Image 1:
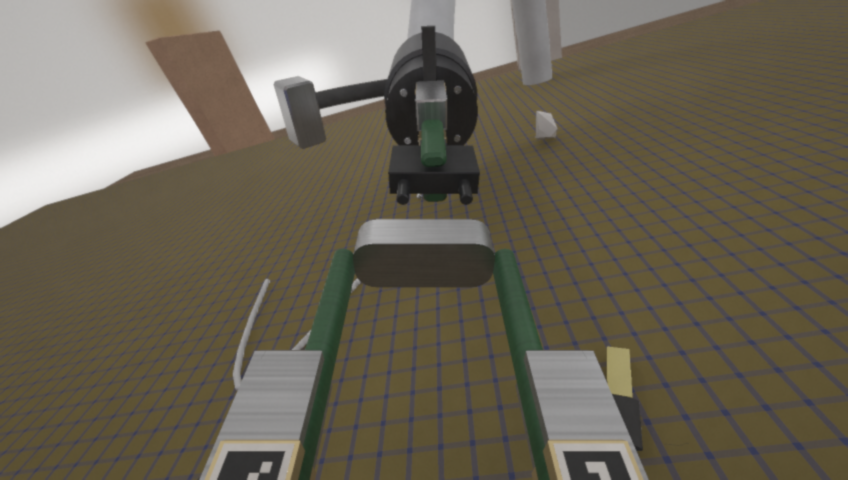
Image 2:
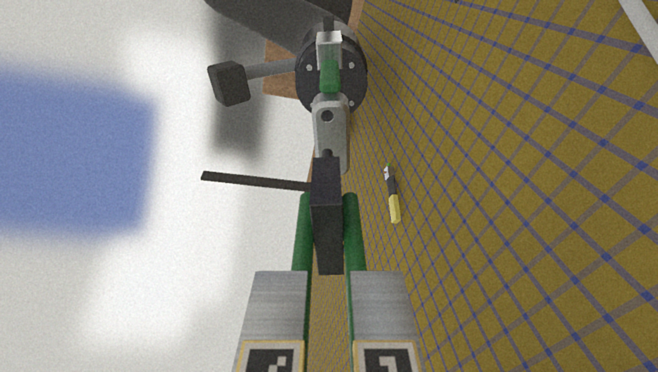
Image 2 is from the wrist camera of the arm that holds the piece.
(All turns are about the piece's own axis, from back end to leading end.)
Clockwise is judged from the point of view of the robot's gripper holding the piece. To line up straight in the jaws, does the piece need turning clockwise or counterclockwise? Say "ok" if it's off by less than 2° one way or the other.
Clockwise

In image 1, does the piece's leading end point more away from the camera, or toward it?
Toward

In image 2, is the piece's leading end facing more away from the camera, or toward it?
Away
